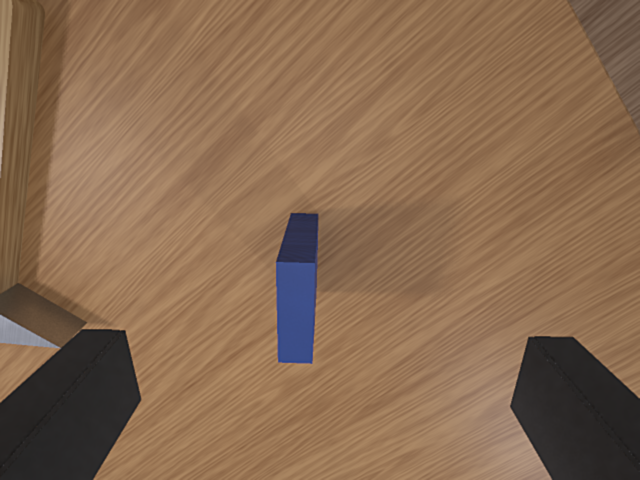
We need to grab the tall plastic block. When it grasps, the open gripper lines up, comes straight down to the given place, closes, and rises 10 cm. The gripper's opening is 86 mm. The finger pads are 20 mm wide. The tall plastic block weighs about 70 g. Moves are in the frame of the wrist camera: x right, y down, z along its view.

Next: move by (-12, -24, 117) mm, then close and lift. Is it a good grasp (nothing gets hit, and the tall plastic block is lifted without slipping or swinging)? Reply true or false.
true

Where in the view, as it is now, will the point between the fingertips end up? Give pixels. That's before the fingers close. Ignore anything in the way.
(299, 249)

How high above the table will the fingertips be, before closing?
44 mm

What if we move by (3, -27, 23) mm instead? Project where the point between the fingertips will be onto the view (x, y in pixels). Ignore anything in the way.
(333, 246)

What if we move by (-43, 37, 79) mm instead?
(225, 388)

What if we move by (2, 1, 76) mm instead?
(327, 310)

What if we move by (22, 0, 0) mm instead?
(423, 369)

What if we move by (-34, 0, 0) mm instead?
(172, 369)

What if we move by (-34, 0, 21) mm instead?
(203, 342)
